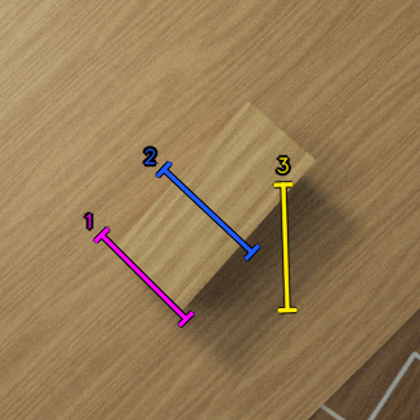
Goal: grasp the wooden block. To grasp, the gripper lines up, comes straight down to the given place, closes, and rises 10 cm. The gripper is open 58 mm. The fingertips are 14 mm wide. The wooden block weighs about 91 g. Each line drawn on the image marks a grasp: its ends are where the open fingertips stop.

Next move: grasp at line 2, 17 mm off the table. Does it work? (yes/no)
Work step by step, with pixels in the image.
Open fingertips: (163, 169) and (252, 252)
Way in: clear.
The fingers overlap it by 25 mm from their tips.
Width at the pads: 40 mm
Once gripped, the pads press on it head-on.
Weight: about 91 g
Center of mass: (212, 209), 2 mm horizontally from the middle of where it's gripped
The pads can hold that.
Answer: yes
